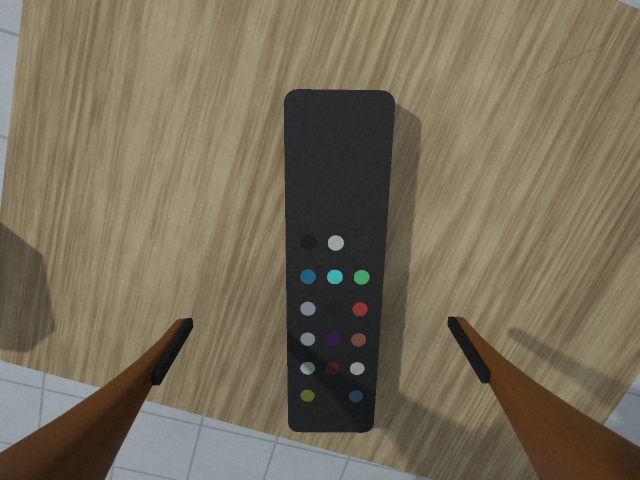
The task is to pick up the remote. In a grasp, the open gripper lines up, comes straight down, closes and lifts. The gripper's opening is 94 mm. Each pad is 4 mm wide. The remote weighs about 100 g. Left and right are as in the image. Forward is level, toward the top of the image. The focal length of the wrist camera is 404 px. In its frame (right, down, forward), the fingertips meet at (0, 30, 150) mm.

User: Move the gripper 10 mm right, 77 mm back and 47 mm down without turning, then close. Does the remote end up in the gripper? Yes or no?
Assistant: Yes

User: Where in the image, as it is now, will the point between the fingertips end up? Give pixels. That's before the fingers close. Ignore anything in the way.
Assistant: (337, 405)

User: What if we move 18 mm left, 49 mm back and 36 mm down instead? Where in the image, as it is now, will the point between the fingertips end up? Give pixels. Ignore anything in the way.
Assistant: (283, 373)

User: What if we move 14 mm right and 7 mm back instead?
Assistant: (358, 337)

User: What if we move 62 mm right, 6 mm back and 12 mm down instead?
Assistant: (474, 319)

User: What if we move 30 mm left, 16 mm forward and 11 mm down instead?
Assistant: (240, 271)

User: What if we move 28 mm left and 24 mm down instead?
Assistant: (255, 293)

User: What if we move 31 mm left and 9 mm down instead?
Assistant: (240, 310)
